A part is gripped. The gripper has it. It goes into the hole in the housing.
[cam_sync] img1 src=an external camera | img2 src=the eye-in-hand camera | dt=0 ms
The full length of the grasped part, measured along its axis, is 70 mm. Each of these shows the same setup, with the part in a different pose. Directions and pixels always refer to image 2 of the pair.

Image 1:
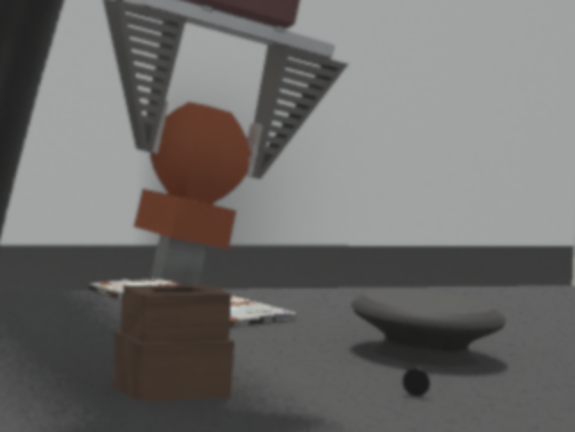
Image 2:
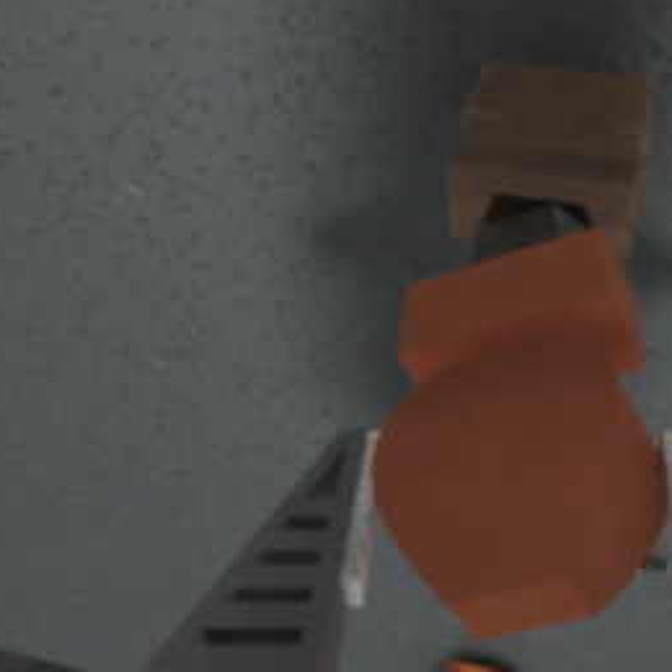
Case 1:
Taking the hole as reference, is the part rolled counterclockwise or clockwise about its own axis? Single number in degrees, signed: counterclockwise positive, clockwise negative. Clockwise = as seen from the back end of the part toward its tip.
+22

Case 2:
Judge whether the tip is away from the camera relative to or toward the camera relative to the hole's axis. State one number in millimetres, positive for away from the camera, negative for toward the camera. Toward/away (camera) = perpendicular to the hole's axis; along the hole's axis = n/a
+1.6

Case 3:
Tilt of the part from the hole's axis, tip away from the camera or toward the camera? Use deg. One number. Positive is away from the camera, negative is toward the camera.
+3

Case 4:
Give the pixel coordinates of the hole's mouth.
[538, 216]

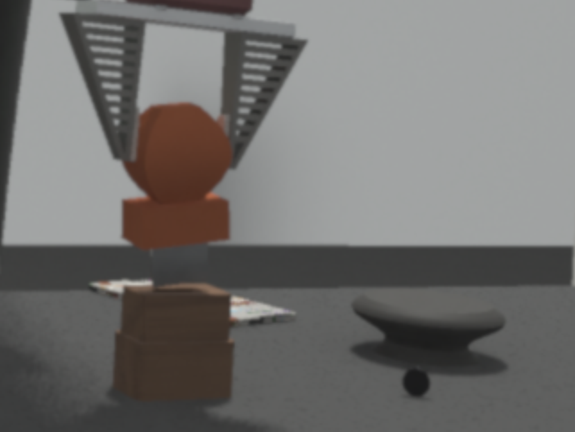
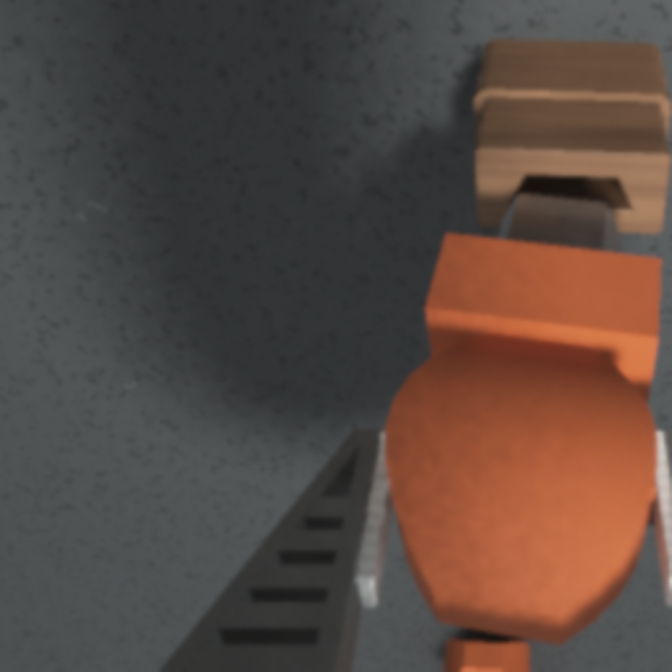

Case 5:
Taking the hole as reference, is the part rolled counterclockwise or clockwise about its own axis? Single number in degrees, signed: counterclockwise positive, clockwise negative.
0

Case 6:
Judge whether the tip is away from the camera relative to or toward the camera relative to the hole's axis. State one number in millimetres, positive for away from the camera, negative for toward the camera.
+1.7

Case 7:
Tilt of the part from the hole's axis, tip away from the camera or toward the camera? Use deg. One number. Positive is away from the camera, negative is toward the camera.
-5

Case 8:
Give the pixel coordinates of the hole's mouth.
[570, 193]

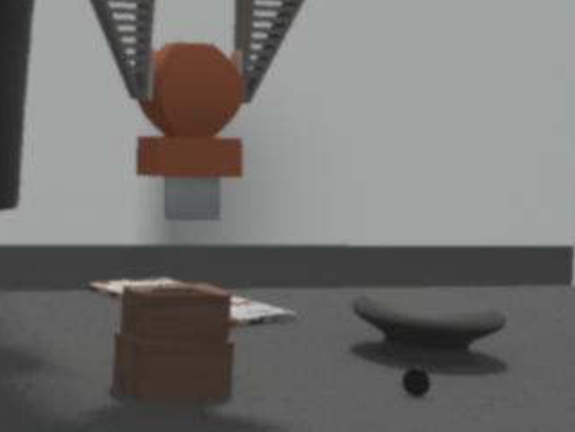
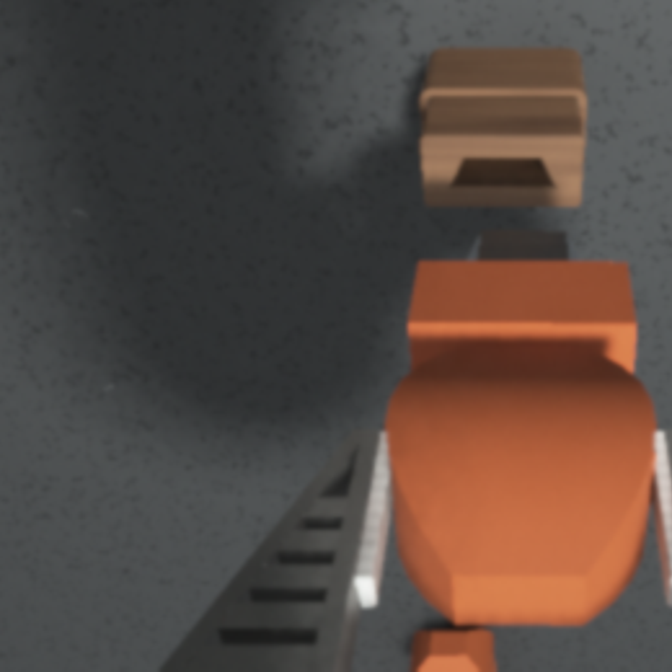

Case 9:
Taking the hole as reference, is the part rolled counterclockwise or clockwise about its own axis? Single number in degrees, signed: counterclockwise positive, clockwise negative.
0

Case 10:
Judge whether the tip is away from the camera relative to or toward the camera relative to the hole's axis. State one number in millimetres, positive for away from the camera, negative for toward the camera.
-2.4

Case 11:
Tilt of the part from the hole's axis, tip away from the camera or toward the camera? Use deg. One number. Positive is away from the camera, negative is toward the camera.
+5

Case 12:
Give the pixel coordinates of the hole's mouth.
[502, 173]
